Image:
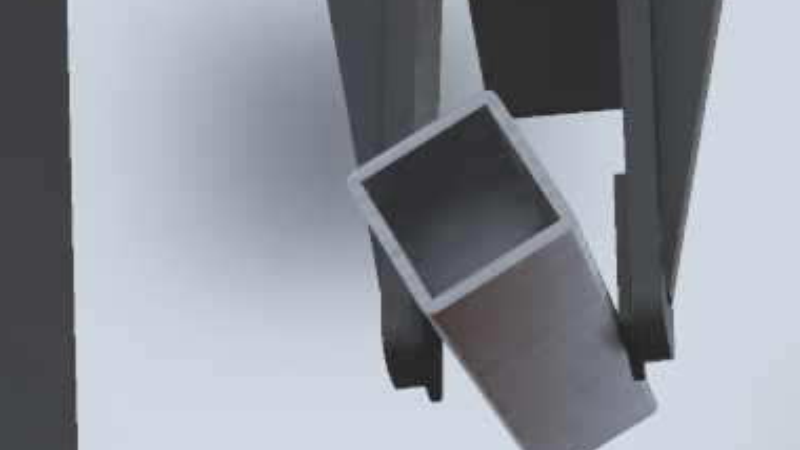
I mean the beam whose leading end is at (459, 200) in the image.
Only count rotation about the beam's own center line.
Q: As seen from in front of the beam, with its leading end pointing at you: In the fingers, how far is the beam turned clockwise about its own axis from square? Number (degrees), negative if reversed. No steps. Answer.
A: -27
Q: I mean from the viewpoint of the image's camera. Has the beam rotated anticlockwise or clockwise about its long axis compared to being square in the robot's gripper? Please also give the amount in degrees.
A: 27 degrees anticlockwise
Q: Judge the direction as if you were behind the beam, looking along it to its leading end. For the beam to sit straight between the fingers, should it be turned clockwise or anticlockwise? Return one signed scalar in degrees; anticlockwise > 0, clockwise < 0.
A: +27
